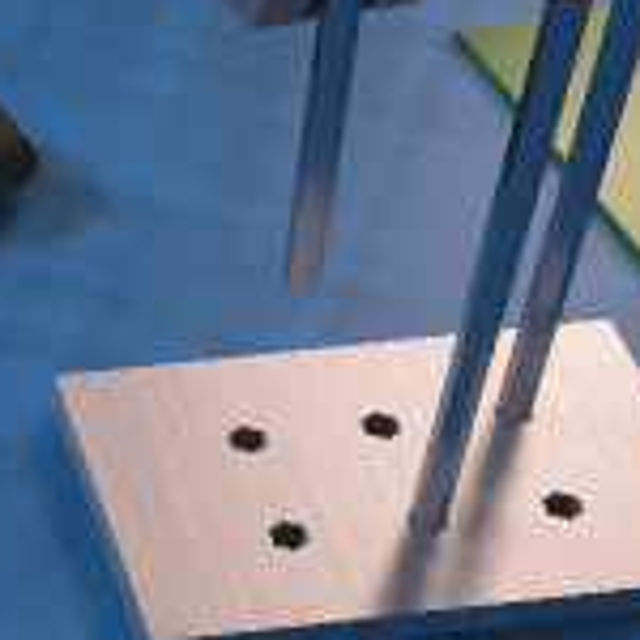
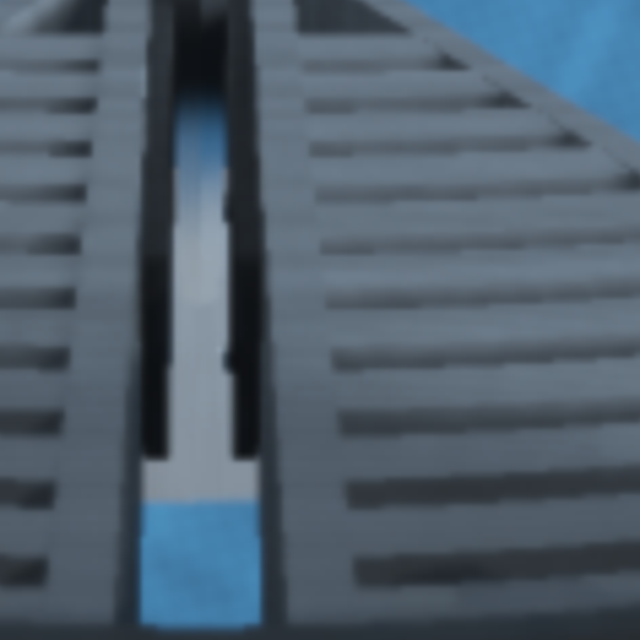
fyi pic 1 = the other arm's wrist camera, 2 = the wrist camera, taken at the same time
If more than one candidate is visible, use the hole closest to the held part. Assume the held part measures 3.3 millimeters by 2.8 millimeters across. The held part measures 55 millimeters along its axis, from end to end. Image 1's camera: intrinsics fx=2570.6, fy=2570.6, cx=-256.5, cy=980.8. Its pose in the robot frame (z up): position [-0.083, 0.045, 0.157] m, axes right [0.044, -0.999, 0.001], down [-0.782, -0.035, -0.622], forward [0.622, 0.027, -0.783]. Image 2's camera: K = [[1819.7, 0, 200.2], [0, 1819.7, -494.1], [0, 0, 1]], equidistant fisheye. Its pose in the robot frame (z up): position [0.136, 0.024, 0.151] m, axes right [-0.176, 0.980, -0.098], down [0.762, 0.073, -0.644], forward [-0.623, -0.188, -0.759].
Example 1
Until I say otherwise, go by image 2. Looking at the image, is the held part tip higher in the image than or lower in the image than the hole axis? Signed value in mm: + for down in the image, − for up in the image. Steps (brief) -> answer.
Bottom at (200, 287), hole at (242, 356)
Gap along the axis ≈ 18.1 mm
Pushed straight in, it lands at (222, 345)
Its miss has a component of 11.9 px up in the image
Scale that way ≈ 11.66 px/mm
Offset = 11.9 / 11.66 = 1.0 mm
=> -1.0
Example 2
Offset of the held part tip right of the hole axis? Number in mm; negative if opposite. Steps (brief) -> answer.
Bottom at (200, 287), hole at (242, 356)
Gap along the axis ≈ 18.1 mm
Pushed straight in, it lands at (222, 345)
Its miss has a component of 19.7 px left
Scale that way ≈ 12.4 px/mm
Offset = 19.7 / 12.4 = 1.6 mm
=> -1.6
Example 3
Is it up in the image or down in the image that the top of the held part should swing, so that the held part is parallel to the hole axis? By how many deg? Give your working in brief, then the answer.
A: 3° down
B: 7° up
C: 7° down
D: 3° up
Bottom at (200, 287)
30 mm back along its center line: (200, 91)
If it were straight, that would be at (149, 147)
The difference has a component of 57.3 px up in the image
At about 15.92 px/mm, that's 57.3 / 15.92 = 3.6 mm
Its top leans asin(3.6 / 30) = 7° that way, so its bottom points down in the image
=> C
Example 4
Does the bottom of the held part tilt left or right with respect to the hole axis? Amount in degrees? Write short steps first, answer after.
Bottom at (200, 287)
30 mm back along its center line: (200, 91)
If it were straight, that would be at (149, 147)
The difference has a component of 50.2 px right
At about 17.29 px/mm, that's 50.2 / 17.29 = 2.9 mm
Its top leans asin(2.9 / 30) = 6° that way, so its bottom points left
=> left, 6°
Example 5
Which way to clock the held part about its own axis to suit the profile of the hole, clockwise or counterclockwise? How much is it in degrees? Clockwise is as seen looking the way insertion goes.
Can't tell exactly from this view: probably between 23° clockwise and 10° counterclockwise. I'd look again from closer, or from another side.
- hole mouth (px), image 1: (248, 439)
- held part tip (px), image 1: (301, 279)
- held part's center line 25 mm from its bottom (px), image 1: (336, 38)
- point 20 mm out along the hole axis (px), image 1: (284, 254)
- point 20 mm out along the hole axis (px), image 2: (220, 292)
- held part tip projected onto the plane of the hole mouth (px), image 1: (267, 445)
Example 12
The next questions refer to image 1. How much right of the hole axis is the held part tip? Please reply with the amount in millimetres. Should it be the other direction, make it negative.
1.9
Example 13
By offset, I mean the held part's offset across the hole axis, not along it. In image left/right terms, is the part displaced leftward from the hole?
No
